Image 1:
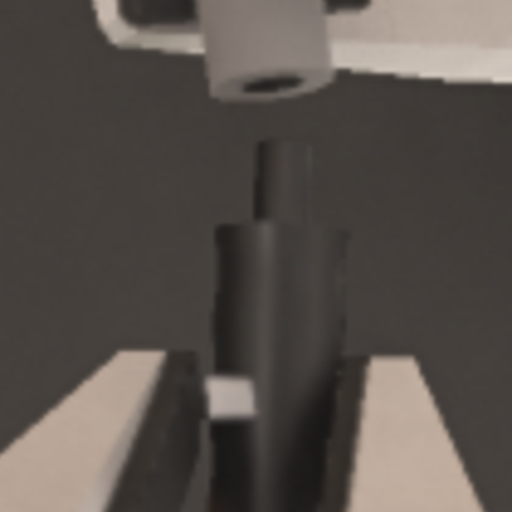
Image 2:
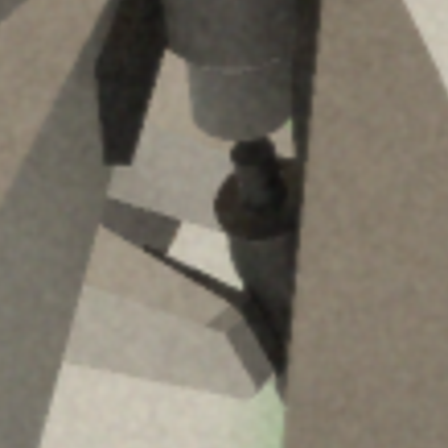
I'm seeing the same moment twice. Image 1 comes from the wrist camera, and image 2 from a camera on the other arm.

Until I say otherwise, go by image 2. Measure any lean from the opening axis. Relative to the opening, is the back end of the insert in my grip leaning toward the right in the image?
Yes
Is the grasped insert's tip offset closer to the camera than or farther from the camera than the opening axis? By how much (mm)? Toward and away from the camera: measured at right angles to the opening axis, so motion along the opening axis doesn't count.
Closer, 0.9 mm
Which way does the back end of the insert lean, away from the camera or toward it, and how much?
Away from the camera, 6 degrees.
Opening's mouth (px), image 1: [272, 84]
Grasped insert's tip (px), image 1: [283, 144]
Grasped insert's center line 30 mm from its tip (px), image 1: [274, 501]
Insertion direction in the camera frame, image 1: [-0.16, -0.99, 0.02]
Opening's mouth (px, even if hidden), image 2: [242, 107]
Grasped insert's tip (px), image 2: [252, 149]
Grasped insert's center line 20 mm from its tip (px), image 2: [288, 271]
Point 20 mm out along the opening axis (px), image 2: [254, 252]
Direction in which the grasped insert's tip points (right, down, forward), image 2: [-0.14, -0.78, -0.61]
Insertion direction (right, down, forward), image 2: [-0.01, -0.86, -0.51]
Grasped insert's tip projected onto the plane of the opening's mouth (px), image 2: [249, 112]
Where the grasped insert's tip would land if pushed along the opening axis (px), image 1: [275, 87]
